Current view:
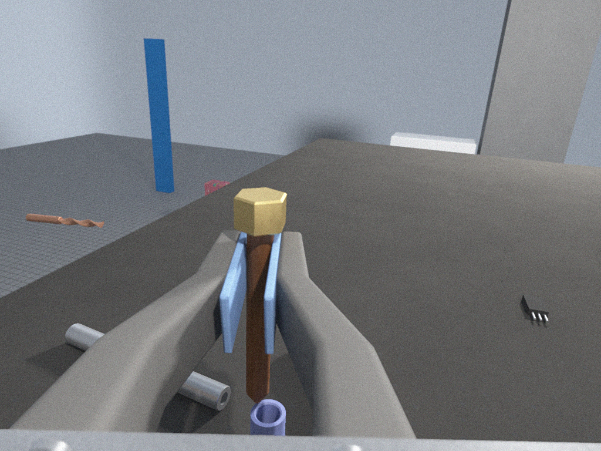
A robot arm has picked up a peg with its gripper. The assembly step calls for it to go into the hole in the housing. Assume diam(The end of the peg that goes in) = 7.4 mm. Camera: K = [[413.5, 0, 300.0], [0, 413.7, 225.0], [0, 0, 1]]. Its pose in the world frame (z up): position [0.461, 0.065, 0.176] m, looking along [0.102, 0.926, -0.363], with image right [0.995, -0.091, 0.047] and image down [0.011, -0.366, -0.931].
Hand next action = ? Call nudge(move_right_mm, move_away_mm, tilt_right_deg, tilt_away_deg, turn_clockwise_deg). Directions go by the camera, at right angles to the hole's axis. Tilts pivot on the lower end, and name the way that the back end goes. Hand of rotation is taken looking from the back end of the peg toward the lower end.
nudge(3.5, -4.7, 0, 0, 0)

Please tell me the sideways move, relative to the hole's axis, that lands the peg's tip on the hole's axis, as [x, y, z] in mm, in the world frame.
[3.4, -4.8, 0.0]

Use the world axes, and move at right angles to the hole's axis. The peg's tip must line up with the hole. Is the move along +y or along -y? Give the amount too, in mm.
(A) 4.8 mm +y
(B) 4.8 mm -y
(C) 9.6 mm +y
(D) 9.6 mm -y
B

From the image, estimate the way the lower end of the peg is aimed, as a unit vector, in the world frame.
[0.00, 0.01, -1.00]

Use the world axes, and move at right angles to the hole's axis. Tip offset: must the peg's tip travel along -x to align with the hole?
No
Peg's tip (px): x=257, y=401
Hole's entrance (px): x=268, y=412
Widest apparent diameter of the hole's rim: 25 px
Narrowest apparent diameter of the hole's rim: 19 px
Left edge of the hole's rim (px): x=255, y=412
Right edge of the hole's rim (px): x=280, y=412
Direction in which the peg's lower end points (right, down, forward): [-0.05, 0.93, 0.37]
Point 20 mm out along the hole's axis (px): x=269, y=360

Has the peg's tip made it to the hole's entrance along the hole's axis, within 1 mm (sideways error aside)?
Yes
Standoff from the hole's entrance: 0.2 mm
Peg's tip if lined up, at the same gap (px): x=268, y=412
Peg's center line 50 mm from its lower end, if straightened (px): x=259, y=260
